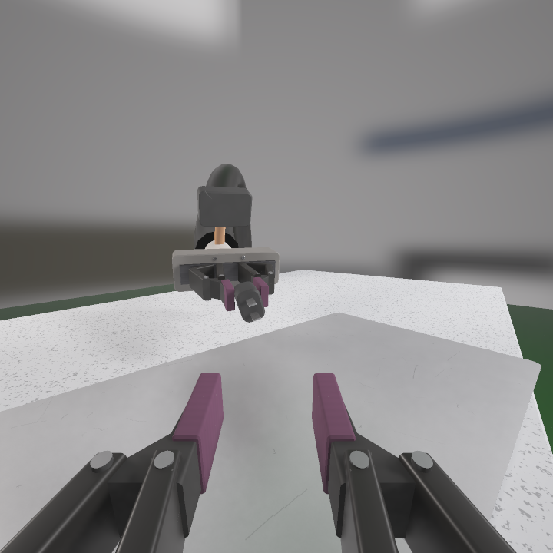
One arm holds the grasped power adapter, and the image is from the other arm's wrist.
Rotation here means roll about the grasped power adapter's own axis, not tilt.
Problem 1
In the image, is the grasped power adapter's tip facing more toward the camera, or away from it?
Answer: Toward
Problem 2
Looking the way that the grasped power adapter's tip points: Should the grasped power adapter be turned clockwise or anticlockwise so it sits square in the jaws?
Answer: Anticlockwise
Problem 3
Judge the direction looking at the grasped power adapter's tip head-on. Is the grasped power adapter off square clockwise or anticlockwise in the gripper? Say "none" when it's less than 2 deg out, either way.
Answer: Anticlockwise
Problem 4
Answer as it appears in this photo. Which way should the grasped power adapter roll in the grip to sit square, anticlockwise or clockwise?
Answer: Clockwise
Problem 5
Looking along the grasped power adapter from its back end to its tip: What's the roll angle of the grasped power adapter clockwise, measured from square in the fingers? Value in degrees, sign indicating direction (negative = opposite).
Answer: 16
